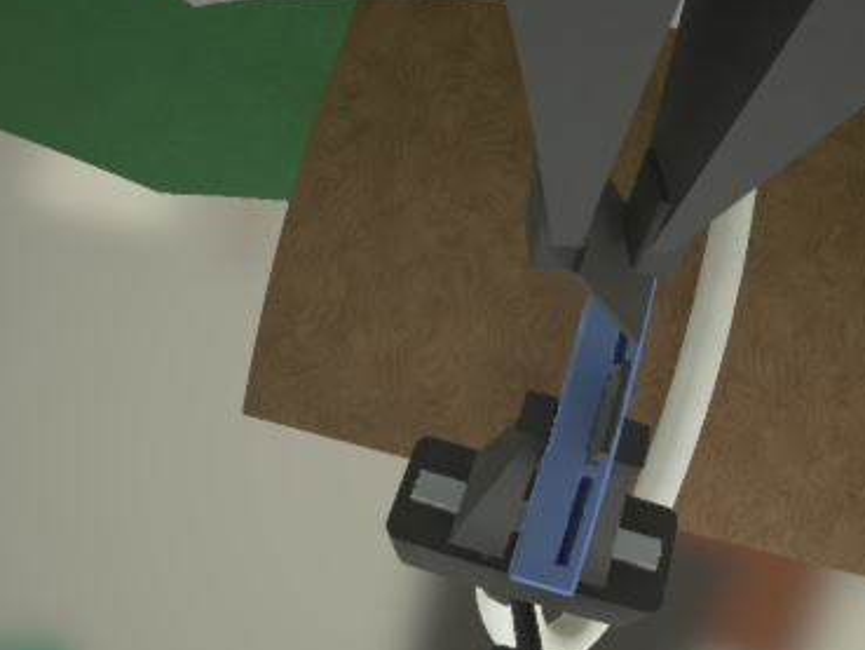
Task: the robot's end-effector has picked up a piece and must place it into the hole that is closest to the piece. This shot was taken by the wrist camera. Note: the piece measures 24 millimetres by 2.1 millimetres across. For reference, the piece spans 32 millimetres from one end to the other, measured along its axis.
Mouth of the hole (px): (627, 323)
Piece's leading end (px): (646, 298)
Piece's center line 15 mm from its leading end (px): (622, 265)
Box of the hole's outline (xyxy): [612, 282, 642, 365]
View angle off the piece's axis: 36 deg
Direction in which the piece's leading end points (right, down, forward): [0.59, 0.24, 0.77]
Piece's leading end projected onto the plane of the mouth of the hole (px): (624, 331)
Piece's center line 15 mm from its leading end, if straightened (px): (662, 273)
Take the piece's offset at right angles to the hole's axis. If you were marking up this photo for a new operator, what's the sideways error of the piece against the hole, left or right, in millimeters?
Left, 1 mm
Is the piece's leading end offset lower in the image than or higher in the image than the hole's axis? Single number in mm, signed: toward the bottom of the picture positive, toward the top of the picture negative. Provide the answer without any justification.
3
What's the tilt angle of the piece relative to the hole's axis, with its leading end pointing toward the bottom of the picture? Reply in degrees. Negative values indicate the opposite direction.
10
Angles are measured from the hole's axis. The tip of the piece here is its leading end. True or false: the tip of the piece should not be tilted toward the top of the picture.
False
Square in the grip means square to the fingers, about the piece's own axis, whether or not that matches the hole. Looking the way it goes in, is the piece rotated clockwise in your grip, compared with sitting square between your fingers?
Yes
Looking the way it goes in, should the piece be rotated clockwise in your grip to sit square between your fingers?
No
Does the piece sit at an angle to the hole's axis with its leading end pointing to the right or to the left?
Right
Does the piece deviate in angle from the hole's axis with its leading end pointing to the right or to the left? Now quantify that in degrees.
33 deg right
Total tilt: 34 deg
